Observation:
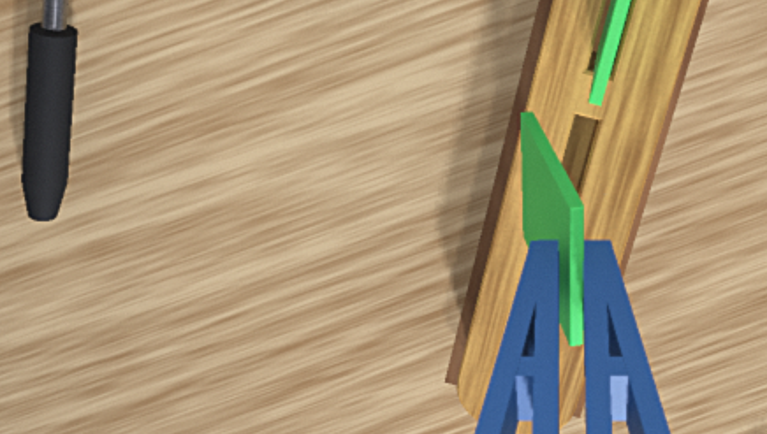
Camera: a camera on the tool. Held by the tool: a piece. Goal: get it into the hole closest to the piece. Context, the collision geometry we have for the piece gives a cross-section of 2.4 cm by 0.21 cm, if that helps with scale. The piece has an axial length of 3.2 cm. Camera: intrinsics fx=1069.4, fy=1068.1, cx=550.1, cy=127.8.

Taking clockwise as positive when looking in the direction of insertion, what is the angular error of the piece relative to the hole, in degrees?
-15°
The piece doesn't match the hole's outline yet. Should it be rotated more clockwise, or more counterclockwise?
It should be rotated more clockwise.
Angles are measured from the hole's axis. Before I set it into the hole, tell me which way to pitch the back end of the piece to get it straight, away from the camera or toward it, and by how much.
Toward the camera by 2°
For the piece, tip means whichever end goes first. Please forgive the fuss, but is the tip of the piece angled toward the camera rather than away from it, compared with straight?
Yes
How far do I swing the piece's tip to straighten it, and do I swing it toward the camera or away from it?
2°, away from the camera
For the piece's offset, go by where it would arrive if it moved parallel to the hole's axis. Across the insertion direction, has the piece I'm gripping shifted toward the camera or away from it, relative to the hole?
It has shifted toward the camera.
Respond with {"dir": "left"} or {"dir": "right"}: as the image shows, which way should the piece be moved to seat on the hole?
{"dir": "right"}
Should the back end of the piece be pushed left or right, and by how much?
Left, 20°
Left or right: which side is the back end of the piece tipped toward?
Right
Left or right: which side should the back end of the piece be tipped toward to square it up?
Left
